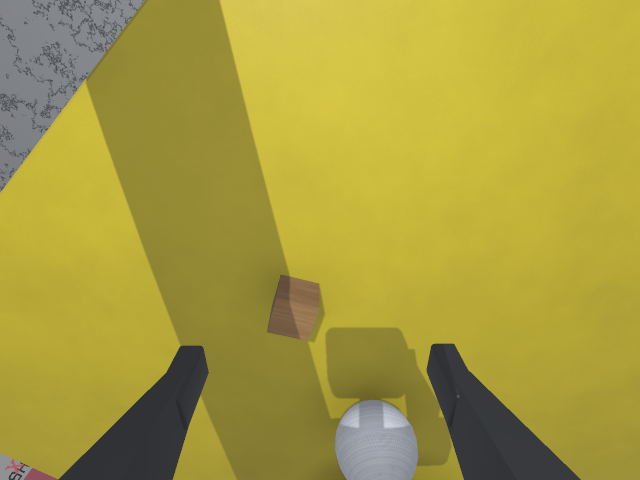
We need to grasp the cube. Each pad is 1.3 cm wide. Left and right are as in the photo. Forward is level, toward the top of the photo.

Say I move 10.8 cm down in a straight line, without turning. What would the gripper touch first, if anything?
The table
